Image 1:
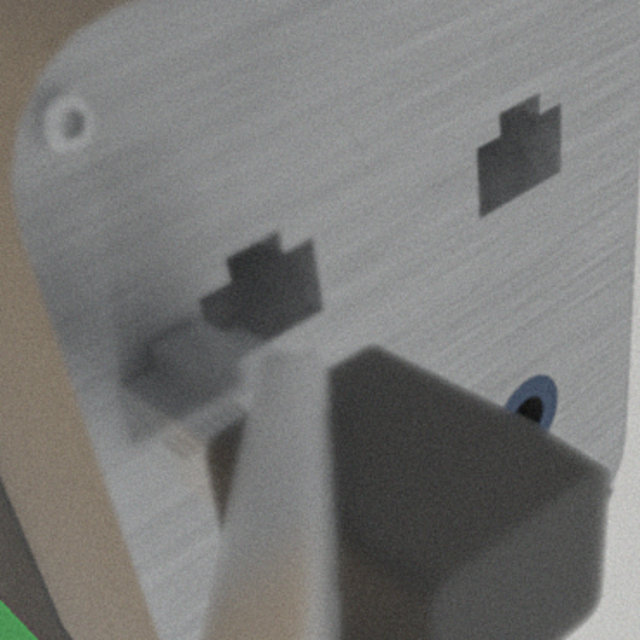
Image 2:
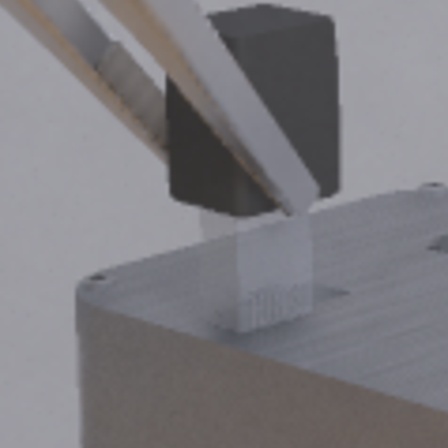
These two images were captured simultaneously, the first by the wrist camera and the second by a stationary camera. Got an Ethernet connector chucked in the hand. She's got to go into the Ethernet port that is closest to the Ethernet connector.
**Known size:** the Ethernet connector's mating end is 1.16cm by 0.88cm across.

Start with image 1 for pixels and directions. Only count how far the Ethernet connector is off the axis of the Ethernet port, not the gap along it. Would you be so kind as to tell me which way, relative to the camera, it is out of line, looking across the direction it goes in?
Toward the camera
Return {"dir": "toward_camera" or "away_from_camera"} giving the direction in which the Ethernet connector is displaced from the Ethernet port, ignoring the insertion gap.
{"dir": "toward_camera"}
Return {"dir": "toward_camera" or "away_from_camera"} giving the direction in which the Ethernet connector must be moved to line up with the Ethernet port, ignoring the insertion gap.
{"dir": "away_from_camera"}
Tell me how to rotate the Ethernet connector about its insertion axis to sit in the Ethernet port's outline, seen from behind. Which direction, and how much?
Counterclockwise, 2 degrees
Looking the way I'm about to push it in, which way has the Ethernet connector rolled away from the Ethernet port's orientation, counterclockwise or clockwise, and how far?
Clockwise, 2°.
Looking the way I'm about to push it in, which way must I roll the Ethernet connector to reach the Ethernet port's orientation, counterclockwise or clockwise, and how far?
Counterclockwise, 2°.
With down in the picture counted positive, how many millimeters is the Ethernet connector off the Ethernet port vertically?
9.3 mm
